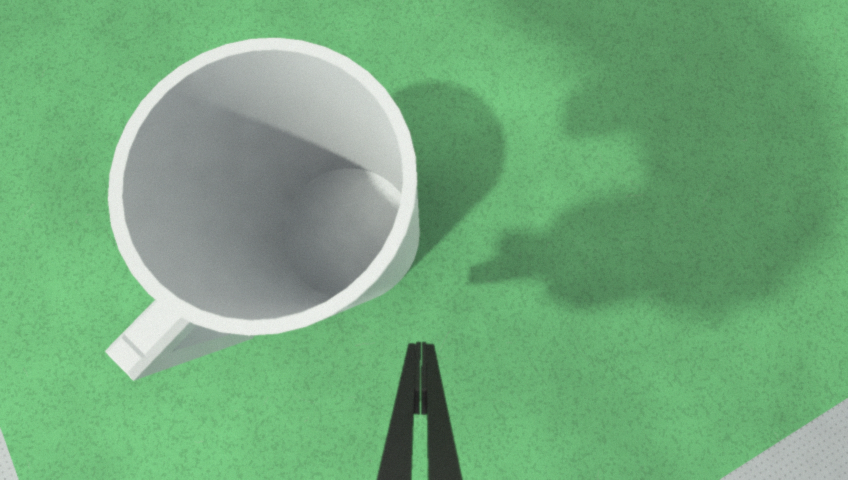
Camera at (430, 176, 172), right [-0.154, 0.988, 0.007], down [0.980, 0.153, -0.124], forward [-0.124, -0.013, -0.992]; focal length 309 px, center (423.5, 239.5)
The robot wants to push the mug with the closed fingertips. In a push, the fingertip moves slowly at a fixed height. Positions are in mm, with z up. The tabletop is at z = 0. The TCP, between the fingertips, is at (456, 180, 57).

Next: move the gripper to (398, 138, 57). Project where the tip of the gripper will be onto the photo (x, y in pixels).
(336, 178)

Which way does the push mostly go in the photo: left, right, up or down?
up

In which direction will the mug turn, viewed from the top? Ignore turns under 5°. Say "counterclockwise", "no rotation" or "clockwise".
counterclockwise
